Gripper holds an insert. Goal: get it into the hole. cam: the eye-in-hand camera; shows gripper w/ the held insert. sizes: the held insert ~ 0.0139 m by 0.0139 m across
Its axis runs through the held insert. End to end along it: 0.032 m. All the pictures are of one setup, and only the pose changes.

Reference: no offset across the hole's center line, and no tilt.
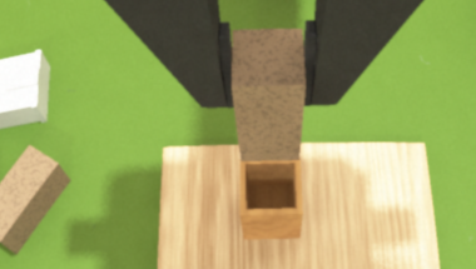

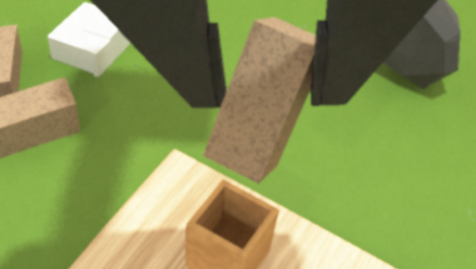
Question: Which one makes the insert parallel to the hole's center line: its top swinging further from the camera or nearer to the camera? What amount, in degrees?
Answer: 27° nearer
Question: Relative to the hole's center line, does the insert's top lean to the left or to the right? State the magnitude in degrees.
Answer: 12° right
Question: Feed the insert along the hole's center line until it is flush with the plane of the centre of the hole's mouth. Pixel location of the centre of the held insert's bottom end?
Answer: [233, 216]

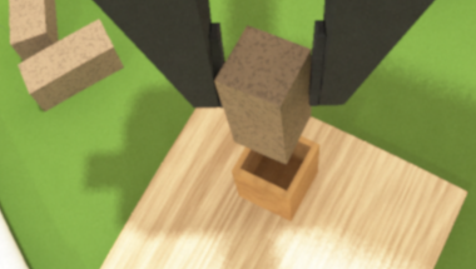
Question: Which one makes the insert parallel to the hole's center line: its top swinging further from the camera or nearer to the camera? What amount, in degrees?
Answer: 2° further
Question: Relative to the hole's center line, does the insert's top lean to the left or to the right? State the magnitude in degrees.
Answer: 1° left
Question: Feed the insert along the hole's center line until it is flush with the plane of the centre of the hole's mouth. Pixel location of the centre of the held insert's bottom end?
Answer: [275, 157]

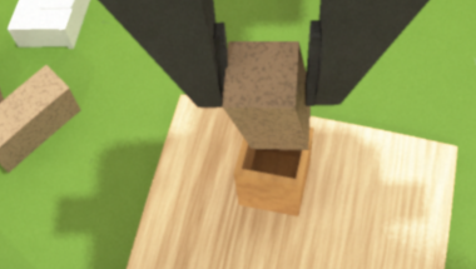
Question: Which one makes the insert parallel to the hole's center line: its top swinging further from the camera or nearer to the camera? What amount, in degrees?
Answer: 13° further
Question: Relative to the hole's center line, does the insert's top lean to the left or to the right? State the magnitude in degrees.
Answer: 7° left
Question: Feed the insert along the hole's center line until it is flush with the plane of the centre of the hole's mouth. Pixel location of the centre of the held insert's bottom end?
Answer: [281, 147]

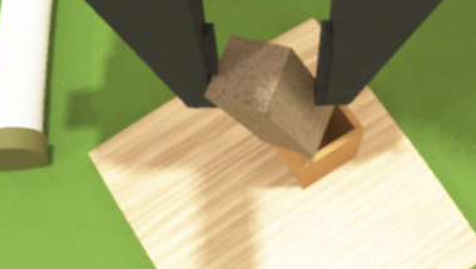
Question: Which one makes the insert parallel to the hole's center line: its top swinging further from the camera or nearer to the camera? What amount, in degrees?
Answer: 4° further
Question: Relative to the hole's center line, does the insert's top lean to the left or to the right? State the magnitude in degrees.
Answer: 19° left
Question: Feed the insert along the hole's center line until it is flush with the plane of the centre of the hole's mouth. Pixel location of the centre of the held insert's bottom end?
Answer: [298, 130]

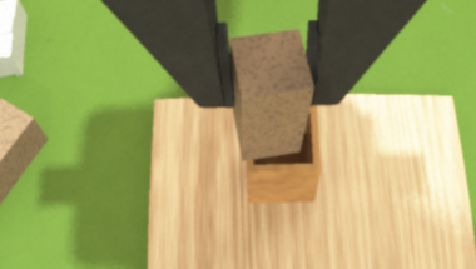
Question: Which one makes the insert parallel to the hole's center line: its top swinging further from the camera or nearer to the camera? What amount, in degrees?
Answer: 3° further
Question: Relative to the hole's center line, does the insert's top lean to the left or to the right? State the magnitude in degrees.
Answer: 2° right
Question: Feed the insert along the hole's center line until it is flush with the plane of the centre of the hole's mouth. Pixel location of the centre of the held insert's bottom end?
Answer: [265, 132]

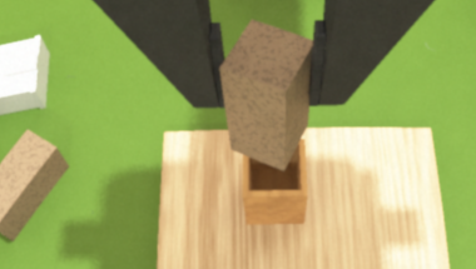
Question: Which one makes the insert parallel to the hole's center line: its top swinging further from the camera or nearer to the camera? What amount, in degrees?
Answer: 1° nearer
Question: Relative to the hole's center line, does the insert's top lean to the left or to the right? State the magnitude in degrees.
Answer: 0°
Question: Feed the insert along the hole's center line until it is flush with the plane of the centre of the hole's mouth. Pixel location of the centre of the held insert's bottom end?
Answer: [270, 179]
